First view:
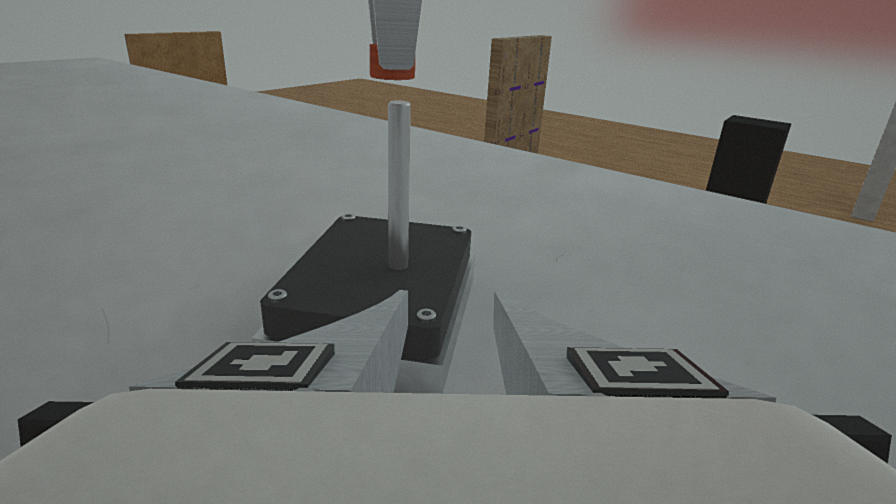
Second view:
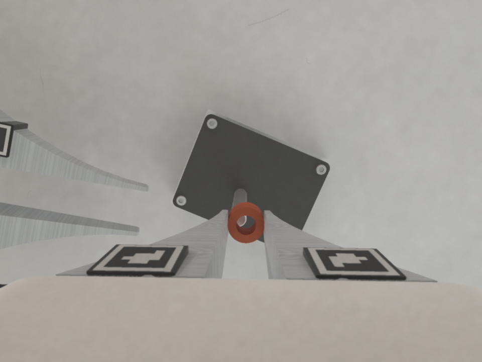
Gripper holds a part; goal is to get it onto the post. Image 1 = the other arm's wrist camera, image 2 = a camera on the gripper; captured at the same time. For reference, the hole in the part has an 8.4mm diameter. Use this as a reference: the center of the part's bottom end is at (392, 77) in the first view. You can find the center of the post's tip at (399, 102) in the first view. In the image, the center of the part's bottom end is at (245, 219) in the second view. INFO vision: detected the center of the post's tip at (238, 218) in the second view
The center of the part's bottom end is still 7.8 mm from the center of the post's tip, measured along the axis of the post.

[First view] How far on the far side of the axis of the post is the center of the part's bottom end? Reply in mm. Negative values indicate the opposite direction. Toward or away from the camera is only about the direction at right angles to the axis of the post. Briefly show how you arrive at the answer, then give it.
The first view: leading end at (392, 77), post at (399, 102)
The second view: leading end at (245, 219), post at (238, 218)
Let g be the gap along the axis, d the offset away from the first view's camera, and s the offset to the right in the first view
s ≈ -2.4 mm
In the first view it looks 8.2 mm out along the axis: 0.98 g + 0.18 d = 8.2
In the second view it looks 3.3 mm across the axis (right is positive): 1.0 d - 0.04 s = 3.3
Solving: g = 7.8 mm, d = 3.2 mm
So: 3.2
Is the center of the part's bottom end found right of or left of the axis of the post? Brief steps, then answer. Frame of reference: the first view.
Leading end at (392, 77), post at (399, 102)
Gap along the axis ≈ 7.8 mm
Pushed straight on, it lands at (392, 100)
Its miss has a component of 6.9 px left
Scale that way ≈ 2.88 px/mm
Offset = 6.9 / 2.88 = 2.4 mm
So: left
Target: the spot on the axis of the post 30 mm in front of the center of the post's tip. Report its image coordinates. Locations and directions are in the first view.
(400, 7)
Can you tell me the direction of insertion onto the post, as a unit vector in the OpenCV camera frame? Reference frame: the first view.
[-0.04, 0.90, 0.43]
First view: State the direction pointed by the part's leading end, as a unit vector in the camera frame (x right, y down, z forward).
[-0.04, 0.91, 0.41]
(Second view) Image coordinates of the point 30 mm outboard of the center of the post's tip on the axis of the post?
(236, 238)
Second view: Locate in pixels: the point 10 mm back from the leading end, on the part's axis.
(246, 225)
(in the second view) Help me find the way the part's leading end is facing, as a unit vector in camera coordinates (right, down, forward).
[-0.01, -0.15, 0.99]
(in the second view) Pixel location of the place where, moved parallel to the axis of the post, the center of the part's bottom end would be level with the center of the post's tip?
(245, 214)
